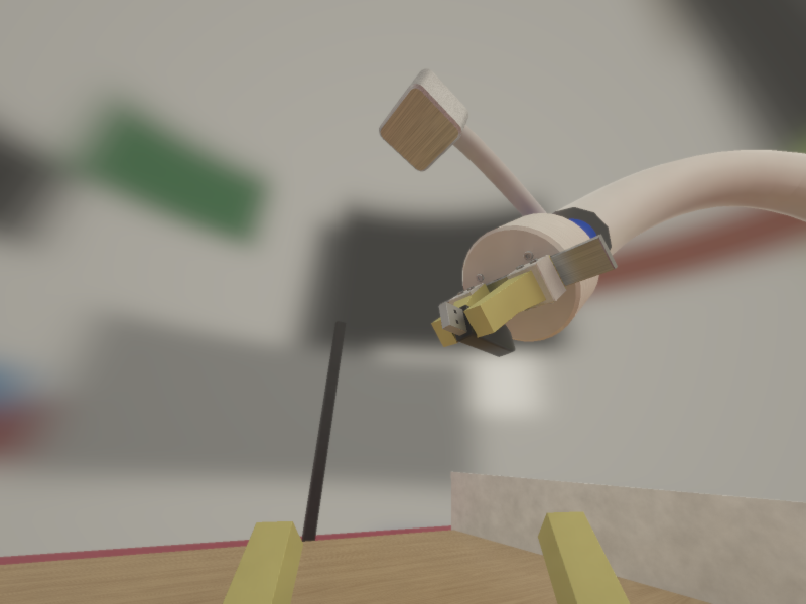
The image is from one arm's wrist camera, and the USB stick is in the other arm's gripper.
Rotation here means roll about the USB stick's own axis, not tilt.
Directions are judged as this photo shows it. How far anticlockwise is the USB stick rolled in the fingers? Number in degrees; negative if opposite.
11
